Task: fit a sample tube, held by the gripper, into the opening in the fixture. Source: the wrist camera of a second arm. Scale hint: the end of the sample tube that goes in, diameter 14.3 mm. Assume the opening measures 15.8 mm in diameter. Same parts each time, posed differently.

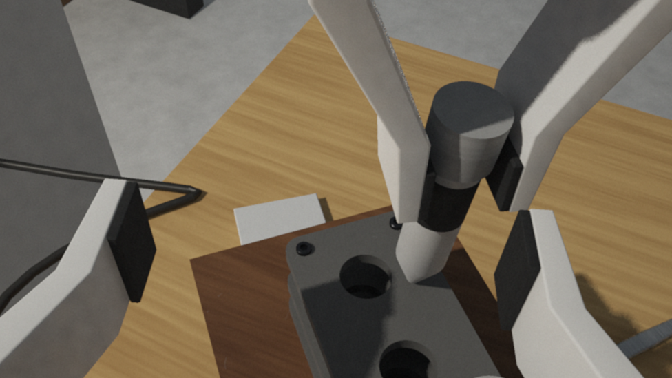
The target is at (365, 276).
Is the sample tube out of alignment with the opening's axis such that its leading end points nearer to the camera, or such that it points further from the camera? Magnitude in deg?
2 degrees further
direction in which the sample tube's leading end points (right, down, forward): [-0.08, 0.61, 0.79]

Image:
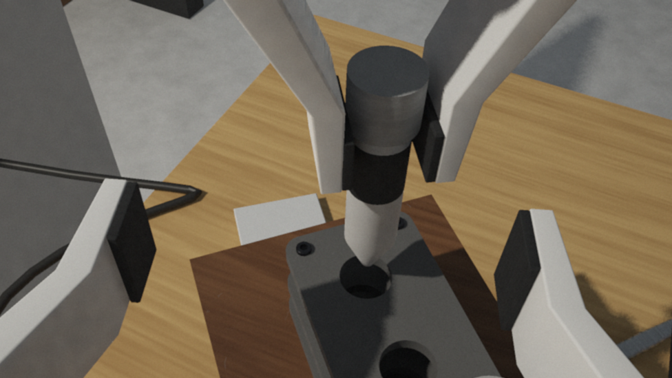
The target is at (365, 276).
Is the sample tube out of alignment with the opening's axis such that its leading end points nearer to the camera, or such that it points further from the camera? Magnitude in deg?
0 degrees
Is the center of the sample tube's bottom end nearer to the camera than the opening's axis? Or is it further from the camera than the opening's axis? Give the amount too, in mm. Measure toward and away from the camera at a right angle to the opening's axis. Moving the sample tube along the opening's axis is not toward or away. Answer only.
0.0 mm
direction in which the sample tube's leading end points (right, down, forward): [-0.02, 0.65, 0.76]

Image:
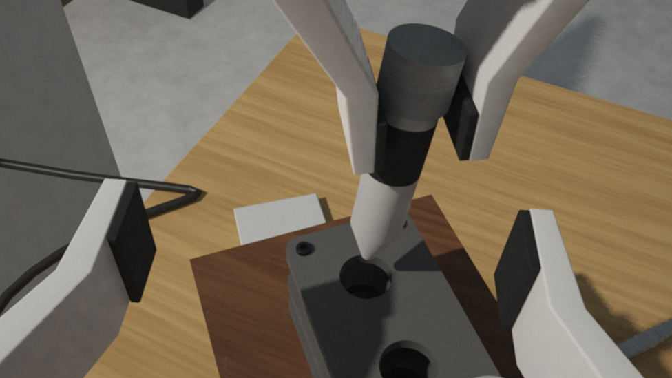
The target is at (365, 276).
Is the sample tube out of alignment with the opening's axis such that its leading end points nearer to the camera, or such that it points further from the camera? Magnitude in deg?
6 degrees nearer
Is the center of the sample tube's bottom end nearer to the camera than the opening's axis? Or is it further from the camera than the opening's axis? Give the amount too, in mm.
0.0 mm
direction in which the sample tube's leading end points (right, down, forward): [-0.14, 0.71, 0.69]

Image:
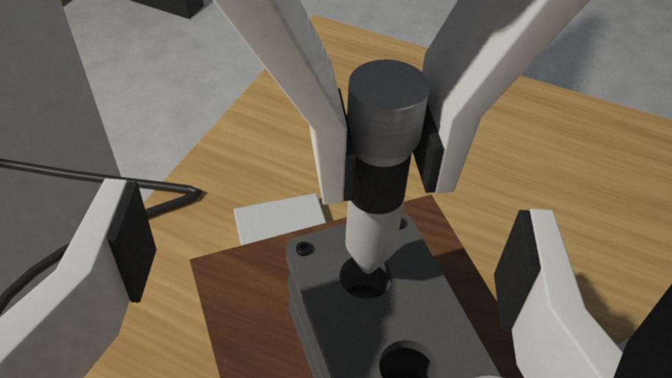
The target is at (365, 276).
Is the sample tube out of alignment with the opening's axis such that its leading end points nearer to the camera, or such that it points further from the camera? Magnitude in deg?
0 degrees
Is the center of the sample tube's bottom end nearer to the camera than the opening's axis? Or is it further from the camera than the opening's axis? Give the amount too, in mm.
0.2 mm further
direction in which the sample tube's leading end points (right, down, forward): [-0.02, 0.66, 0.75]
